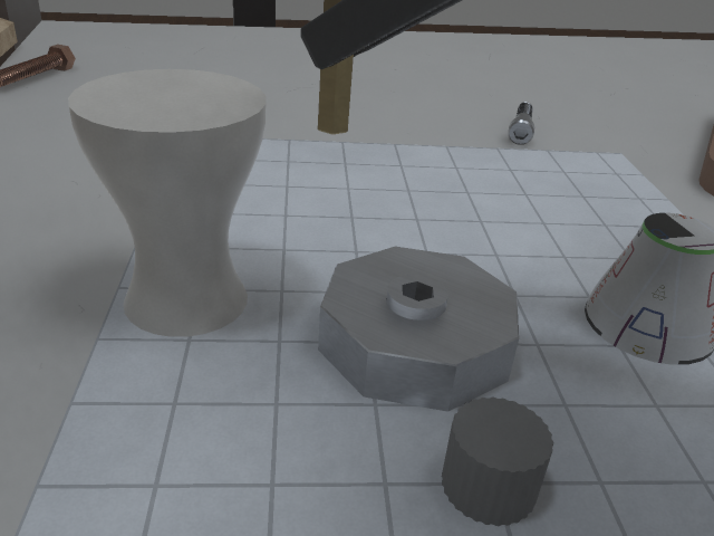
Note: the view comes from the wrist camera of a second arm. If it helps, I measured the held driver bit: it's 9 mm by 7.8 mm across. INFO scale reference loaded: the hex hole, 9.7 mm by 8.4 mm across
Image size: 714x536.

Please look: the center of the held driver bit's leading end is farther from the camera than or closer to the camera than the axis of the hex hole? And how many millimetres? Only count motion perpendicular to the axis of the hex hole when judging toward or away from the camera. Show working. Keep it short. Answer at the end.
Tip at (332, 129), hex hole at (417, 291)
Gap along the axis ≈ 37.4 mm
Pushed straight in, it lands at (326, 252)
Its miss has a component of 30.0 px farther from the camera
Scale that way ≈ 1.92 px/mm
Offset = 30.0 / 1.92 = 15.6 mm
So: farther, 15.6 mm
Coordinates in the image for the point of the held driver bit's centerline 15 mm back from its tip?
(336, 71)
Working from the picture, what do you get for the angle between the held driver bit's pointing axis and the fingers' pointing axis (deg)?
54°
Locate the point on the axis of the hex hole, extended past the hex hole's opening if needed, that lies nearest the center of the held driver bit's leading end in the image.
(436, 162)
